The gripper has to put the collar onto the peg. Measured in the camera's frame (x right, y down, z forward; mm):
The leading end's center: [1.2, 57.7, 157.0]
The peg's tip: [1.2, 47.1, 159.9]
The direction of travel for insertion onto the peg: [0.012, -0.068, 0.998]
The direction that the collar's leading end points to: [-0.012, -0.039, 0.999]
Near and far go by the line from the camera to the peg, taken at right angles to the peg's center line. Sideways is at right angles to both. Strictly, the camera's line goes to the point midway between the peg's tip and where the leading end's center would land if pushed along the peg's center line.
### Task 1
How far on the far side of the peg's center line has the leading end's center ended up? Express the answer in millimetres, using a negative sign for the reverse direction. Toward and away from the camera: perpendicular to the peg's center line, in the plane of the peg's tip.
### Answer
10.4

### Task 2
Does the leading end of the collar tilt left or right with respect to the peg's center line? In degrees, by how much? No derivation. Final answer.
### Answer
left, 1 degree

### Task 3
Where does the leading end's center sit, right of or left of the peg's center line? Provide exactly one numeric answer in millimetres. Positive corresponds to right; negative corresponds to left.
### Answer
0.2

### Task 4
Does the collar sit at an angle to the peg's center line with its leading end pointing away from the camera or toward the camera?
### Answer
away
